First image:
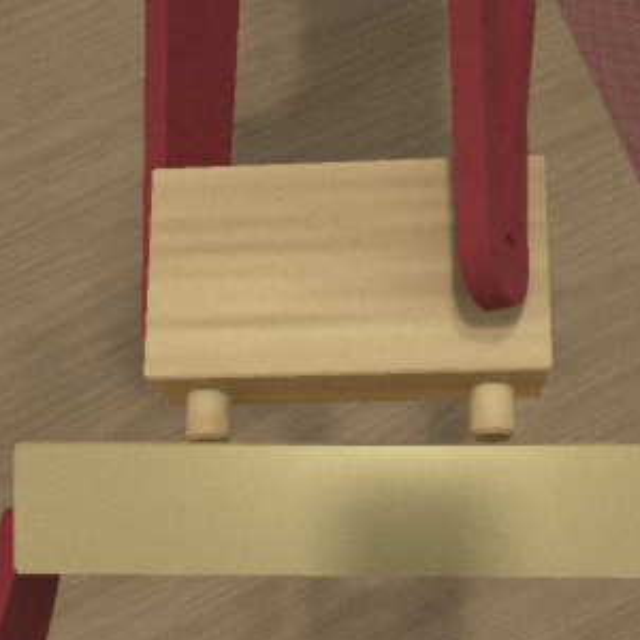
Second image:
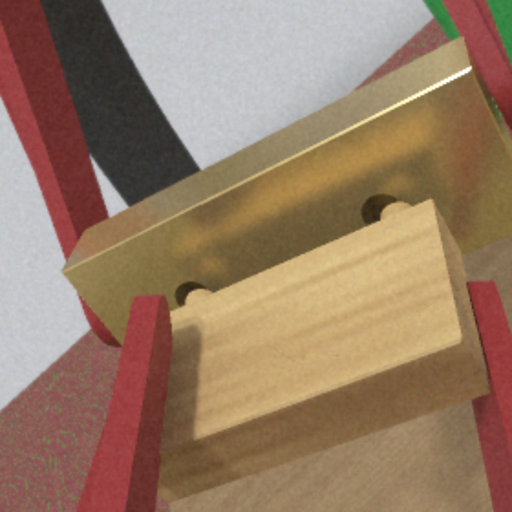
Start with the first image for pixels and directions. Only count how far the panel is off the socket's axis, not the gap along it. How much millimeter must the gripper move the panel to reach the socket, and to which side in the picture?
2.6 mm to the right
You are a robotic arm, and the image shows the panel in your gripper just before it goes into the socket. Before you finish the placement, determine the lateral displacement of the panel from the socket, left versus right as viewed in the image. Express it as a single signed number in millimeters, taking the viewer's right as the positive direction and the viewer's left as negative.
-2.6 mm
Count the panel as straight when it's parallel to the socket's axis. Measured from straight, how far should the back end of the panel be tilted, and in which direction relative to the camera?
10°, toward the camera
